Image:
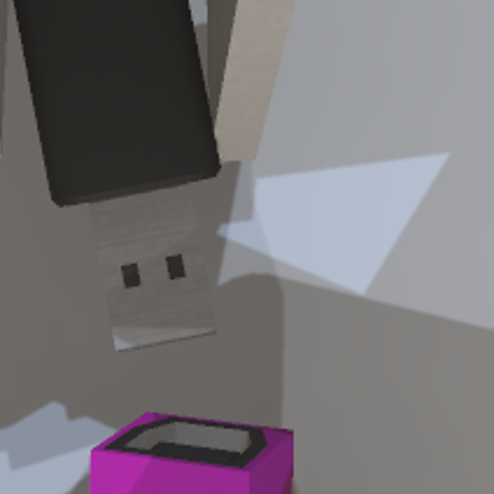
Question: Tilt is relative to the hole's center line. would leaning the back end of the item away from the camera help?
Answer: no

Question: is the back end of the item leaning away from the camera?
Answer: yes

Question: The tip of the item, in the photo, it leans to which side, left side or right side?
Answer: right

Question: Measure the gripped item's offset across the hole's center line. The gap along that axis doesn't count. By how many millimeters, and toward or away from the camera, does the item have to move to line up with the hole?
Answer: 6.8 mm toward the camera.

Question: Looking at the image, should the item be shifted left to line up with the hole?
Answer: No

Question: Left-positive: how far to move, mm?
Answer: -2.4 mm

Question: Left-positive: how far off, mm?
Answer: 2.4 mm
